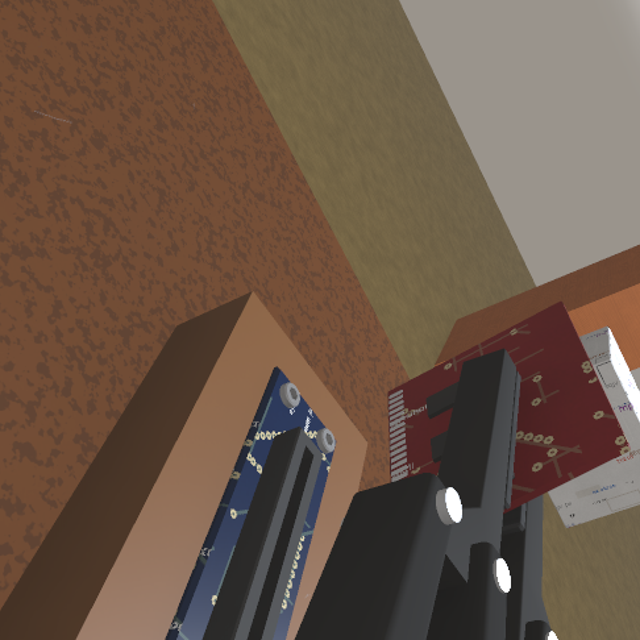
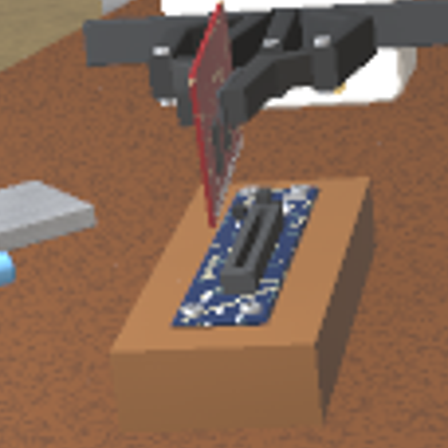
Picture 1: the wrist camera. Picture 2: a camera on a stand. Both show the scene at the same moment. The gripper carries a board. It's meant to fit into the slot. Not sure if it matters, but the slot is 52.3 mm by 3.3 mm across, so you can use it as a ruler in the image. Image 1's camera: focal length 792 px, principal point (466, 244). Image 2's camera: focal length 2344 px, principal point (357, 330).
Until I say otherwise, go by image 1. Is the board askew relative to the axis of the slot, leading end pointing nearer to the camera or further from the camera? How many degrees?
Nearer, 7°
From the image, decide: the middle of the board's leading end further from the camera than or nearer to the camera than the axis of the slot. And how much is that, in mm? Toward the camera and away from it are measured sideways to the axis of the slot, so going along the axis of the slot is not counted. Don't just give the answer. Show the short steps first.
Image 1: leading end at (391, 467), slot at (281, 548)
Image 2: leading end at (226, 185), slot at (252, 236)
Let g be the gap along the axis, d the offset away from image 1's camera, and s the offset downward in image 1
s ≈ -7.5 mm
In image 1 it looks 24.3 mm out along the axis: 0.83 g + 0.56 d + 0.02 s = 24.3
In image 2 it looks 14.9 mm out along the axis: 0.95 g - 0.2 d + 0.25 s = 14.9
Solving: g = 20.5 mm, d = 13.3 mm
=> Further, 13.3 mm
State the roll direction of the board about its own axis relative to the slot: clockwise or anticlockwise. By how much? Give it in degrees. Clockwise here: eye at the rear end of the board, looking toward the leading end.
Clockwise, 1°
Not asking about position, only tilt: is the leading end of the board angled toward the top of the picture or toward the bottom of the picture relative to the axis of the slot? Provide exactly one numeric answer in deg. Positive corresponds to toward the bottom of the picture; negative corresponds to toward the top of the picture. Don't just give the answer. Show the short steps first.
Leading end at (391, 467)
30 mm back along its center line: (523, 399)
If it were straight, that would be at (526, 417)
The difference has a component of 18.8 px toward the top of the picture
At about 5.27 px/mm, that's 18.8 / 5.27 = 3.6 mm
Its rear end leans asin(3.6 / 30) = 7° that way, so its leading end points toward the bottom of the picture
=> 7
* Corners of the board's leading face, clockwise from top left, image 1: (387, 393), (390, 398), (396, 564), (392, 558)
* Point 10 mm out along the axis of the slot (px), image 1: (325, 533)
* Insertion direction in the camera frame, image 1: [-0.89, 0.39, 0.25]
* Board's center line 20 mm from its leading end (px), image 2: (218, 120)
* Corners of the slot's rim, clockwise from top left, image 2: (260, 207), (270, 206), (244, 267), (232, 267)
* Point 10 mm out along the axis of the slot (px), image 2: (248, 203)
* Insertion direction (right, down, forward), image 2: [0.09, 0.93, 0.36]
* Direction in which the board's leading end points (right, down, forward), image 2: [0.09, 0.85, 0.51]
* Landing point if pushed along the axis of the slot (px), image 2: (234, 254)
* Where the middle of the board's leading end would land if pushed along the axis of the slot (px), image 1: (306, 498)
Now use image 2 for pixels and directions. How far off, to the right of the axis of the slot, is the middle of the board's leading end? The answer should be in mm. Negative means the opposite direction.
-5.6
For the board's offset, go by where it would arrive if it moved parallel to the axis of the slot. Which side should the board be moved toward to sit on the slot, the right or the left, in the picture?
right
